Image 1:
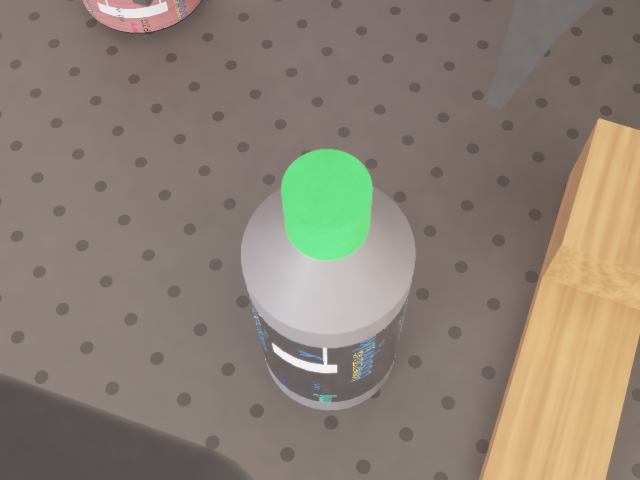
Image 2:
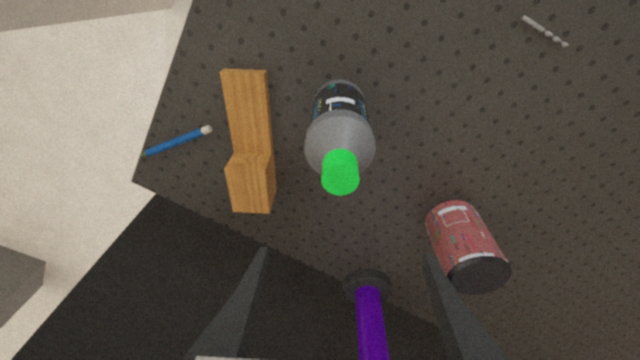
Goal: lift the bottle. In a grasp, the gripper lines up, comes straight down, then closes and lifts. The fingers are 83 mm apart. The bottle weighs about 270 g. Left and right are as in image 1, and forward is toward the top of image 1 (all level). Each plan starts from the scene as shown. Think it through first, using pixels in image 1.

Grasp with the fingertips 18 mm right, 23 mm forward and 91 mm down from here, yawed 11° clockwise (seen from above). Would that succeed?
Open fingertips: (273, 104) and (483, 210)
Their height above the table: 132 mm
Way in: clear.
Between the pads: nothing. They close 11 mm to the side of it.
Answer: No

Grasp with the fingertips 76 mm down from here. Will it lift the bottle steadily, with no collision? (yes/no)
Open fingertips: (202, 156) and (449, 235)
Their height above the table: 147 mm
Way in: clear.
The fingers overlap it by 8 mm from their tips.
Width at the pads: 27 mm
Once gripped, the pads press on it head-on.
Weight: about 270 g
Center of mass: (329, 296), 1 mm horizontally from the middle of where it's gripped
The pads can hold that.
Answer: yes
